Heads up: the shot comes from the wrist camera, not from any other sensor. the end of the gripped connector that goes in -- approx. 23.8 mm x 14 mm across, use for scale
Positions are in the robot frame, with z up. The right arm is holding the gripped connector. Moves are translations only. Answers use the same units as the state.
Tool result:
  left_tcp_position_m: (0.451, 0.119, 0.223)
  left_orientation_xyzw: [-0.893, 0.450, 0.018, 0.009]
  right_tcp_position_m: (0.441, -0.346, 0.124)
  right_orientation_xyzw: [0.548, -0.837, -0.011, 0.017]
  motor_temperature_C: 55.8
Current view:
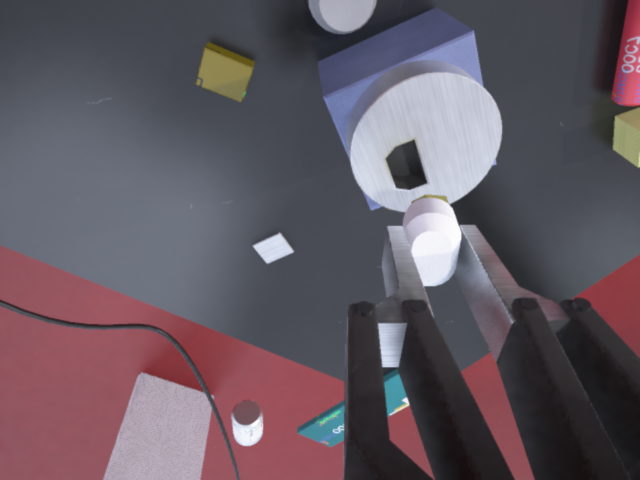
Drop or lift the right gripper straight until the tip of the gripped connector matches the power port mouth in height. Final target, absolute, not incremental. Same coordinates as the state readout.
(0.441, -0.346, 0.101)

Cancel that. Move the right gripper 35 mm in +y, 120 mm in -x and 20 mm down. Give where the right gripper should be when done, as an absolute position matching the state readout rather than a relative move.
(0.321, -0.311, 0.104)
